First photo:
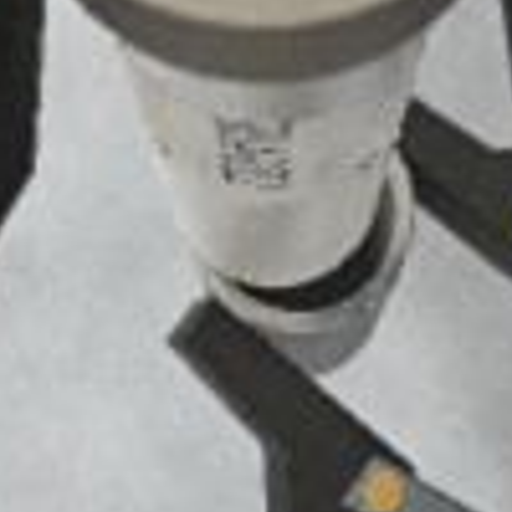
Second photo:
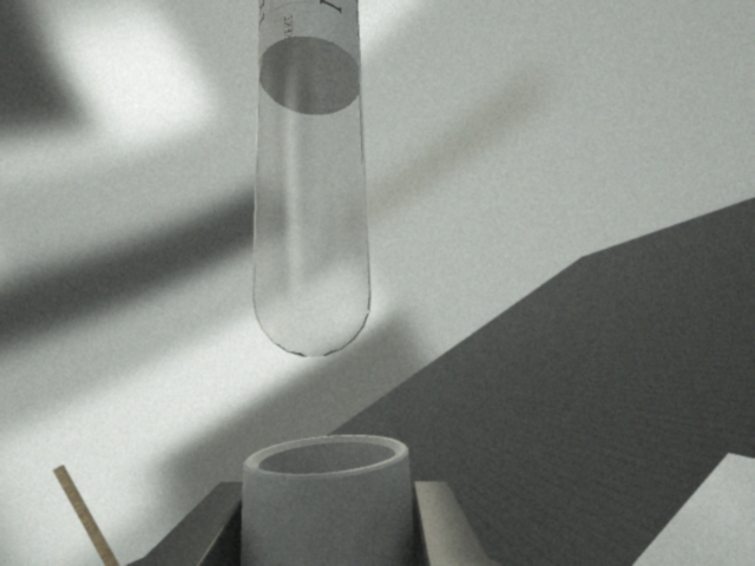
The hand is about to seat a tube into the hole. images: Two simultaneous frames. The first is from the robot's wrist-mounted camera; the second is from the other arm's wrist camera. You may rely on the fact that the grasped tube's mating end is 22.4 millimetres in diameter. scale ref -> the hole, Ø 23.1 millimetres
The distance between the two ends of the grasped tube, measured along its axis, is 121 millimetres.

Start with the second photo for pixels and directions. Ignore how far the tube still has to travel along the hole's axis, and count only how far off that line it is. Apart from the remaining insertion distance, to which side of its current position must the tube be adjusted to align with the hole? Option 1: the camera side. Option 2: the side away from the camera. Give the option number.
1

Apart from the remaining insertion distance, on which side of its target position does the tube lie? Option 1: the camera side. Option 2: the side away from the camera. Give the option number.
2

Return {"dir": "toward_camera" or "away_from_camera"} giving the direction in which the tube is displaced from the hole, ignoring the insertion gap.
{"dir": "away_from_camera"}

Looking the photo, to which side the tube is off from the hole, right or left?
Left

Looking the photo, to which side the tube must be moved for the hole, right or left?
Right
